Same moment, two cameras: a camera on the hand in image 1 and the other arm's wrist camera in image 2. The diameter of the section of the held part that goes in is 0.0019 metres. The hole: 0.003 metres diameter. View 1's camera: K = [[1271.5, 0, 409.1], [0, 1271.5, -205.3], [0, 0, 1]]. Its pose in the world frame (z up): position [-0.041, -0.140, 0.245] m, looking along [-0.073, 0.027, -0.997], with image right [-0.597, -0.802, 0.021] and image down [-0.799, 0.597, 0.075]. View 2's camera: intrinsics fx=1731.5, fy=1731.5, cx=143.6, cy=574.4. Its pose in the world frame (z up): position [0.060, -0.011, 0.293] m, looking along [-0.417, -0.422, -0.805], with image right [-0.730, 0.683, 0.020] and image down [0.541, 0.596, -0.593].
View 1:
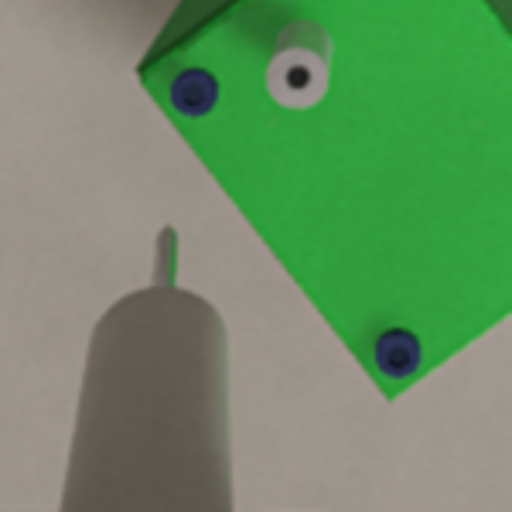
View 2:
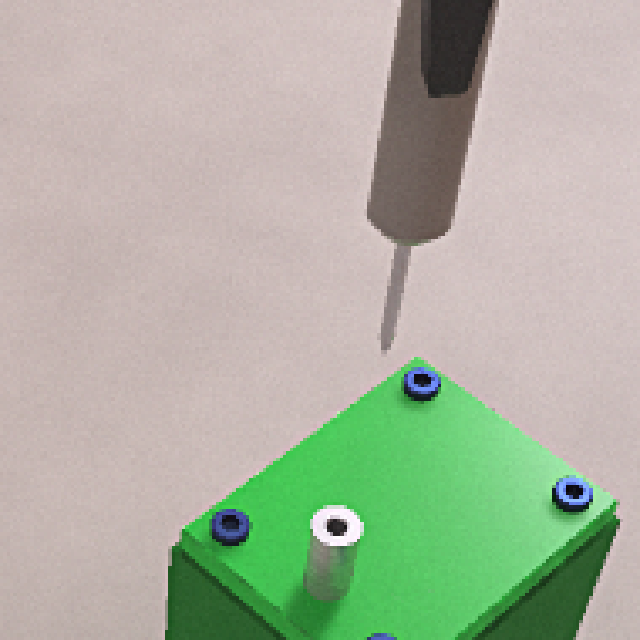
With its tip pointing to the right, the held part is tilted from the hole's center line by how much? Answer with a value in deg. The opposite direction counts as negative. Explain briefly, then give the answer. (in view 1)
Tip at (168, 224)
30 mm back along its center line: (152, 434)
If it were straight, that would be at (89, 418)
The difference has a component of 65.5 px to the right
At about 15.68 px/mm, that's 65.5 / 15.68 = 4.2 mm
Its rear end leans asin(4.2 / 30) = 8° that way, so its tip points to the left
So: -8

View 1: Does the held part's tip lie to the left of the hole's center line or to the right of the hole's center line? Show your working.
Tip at (168, 224), hole at (297, 78)
Gap along the axis ≈ 45.0 mm
Pushed straight in, it lands at (229, 73)
Its miss has a component of 66.0 px to the left
Scale that way ≈ 8.16 px/mm
Offset = 66.0 / 8.16 = 8.1 mm
So: Left
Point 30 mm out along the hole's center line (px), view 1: (277, 168)
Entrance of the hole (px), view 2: (336, 525)
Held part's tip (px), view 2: (383, 355)
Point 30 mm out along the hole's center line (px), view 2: (361, 388)
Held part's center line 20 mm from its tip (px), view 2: (408, 219)
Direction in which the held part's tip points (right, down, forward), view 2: [-0.05, 0.70, 0.72]
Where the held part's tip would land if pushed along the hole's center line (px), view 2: (342, 571)
